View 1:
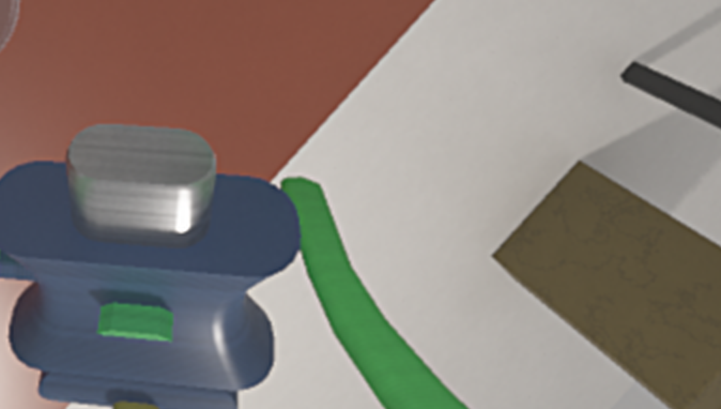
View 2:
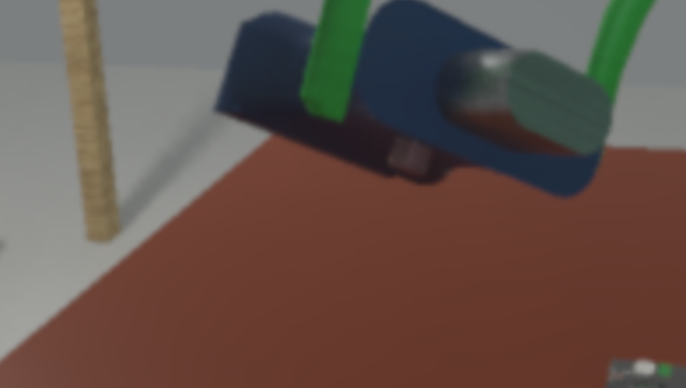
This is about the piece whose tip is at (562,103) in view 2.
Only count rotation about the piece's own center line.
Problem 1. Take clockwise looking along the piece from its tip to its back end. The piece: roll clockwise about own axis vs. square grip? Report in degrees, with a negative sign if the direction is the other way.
8
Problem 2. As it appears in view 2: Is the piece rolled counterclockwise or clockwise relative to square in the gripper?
Clockwise
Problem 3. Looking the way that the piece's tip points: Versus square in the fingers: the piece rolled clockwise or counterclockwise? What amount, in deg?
8 degrees counterclockwise
